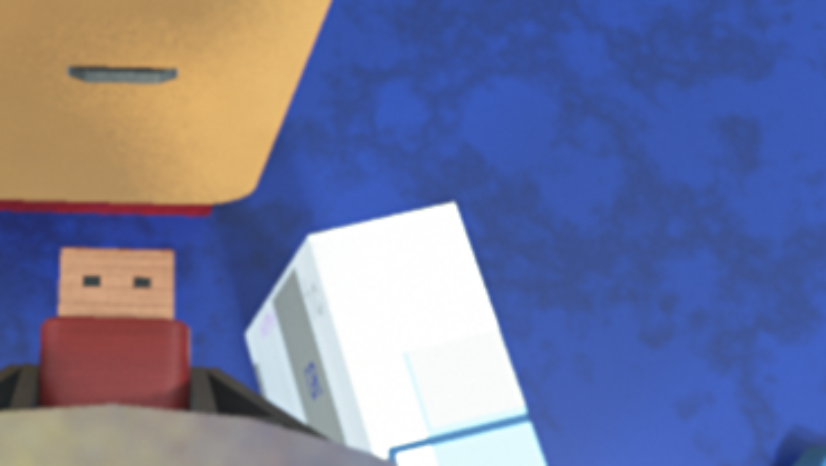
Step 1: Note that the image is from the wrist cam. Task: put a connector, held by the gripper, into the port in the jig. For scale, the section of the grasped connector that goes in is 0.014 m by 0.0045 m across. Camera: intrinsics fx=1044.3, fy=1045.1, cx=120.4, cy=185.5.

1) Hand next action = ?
It's lined up and straight, so guide it straight in.
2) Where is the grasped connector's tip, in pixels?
[117, 253]
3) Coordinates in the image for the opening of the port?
[122, 75]
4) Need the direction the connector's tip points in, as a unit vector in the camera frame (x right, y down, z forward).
[0.02, -0.94, 0.33]
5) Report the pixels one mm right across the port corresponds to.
7.5
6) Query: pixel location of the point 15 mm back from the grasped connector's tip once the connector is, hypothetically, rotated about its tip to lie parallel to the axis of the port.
[114, 372]
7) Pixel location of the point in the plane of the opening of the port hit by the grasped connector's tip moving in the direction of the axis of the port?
[122, 76]
